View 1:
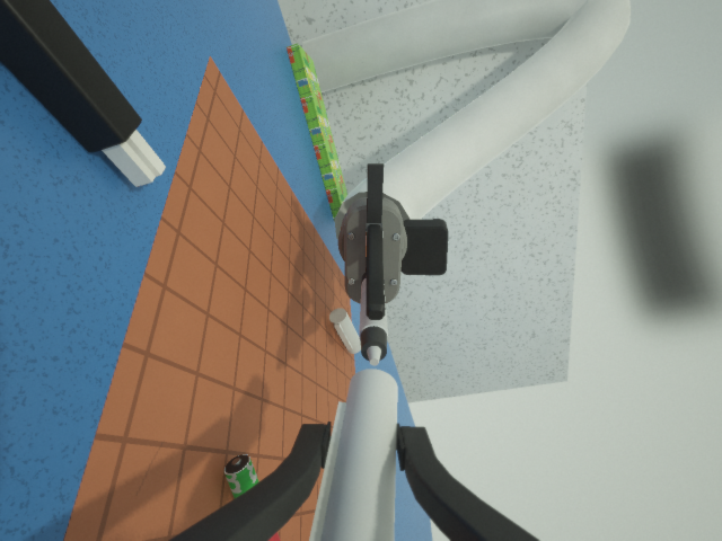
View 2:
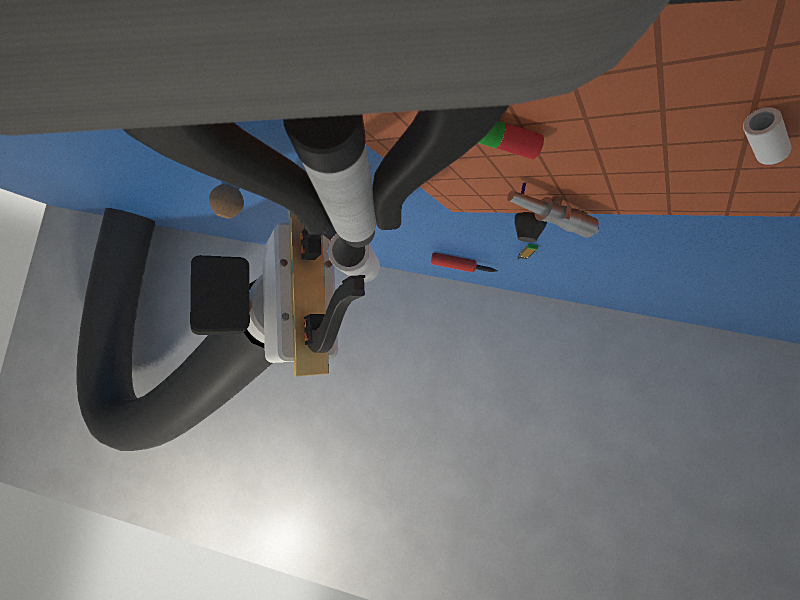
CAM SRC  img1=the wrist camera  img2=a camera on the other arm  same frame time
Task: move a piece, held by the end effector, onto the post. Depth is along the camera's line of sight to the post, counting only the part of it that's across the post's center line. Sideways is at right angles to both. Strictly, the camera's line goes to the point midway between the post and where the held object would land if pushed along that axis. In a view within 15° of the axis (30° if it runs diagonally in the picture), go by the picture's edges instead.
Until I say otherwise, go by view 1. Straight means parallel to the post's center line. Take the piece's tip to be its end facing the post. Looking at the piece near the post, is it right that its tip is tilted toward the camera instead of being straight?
Yes
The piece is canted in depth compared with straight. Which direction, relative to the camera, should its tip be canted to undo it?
Away from the camera
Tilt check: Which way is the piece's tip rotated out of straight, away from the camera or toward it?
The tip is rotated 2° toward the camera.
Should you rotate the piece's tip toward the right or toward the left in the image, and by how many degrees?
Toward the left, 5°
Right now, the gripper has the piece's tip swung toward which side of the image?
Right
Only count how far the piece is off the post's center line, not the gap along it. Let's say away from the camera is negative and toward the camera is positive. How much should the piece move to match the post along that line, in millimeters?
-6.3 mm
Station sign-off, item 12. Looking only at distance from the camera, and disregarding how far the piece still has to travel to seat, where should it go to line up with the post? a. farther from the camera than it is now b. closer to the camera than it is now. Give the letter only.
a
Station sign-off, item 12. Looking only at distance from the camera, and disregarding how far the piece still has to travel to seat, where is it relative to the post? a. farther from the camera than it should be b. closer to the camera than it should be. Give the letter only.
b
